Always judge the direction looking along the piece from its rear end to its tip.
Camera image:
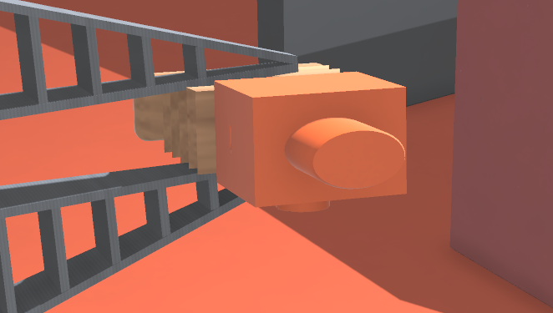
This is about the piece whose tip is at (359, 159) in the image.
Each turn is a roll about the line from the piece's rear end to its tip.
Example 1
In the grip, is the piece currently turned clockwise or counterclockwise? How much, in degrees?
4.0° counterclockwise
